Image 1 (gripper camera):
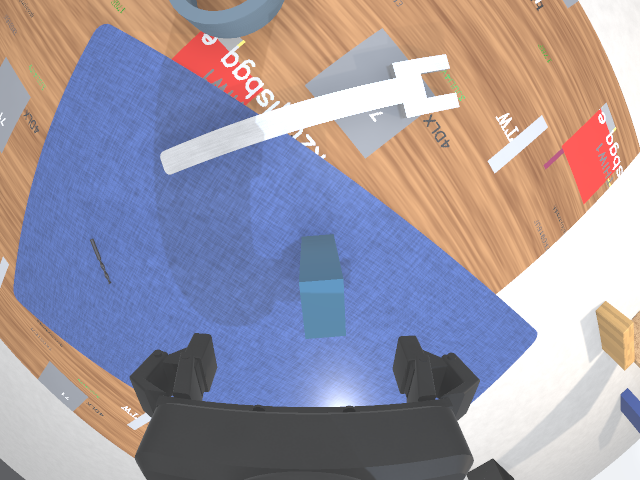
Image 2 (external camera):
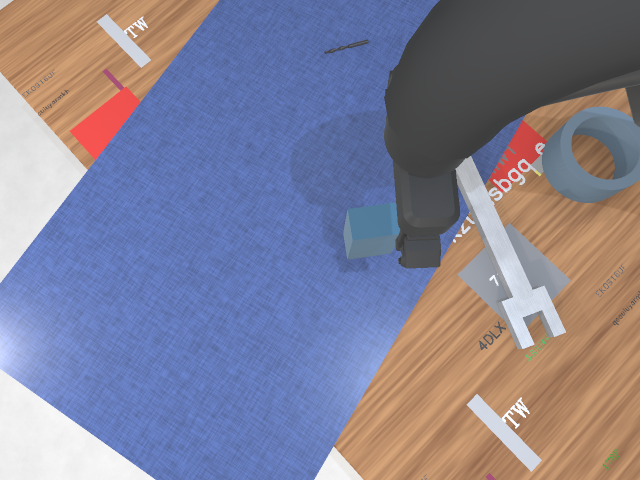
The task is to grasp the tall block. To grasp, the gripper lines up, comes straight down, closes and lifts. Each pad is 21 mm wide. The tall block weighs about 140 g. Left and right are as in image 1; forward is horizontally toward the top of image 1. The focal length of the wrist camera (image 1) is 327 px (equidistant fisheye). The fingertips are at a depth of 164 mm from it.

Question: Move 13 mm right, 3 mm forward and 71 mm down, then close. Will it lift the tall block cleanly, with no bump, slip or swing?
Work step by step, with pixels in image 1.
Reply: Open fingertips: [255, 286] and [390, 287]
Their height above the table: 102 mm
Way in: clear.
Between the pads: nothing. They close 2 mm short of it.
Answer: No

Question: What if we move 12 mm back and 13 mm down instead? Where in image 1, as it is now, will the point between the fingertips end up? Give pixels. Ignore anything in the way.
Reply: [305, 357]

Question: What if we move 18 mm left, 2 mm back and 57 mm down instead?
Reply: [278, 304]

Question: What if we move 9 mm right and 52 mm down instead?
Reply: [319, 305]

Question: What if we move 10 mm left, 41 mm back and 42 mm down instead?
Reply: [291, 362]
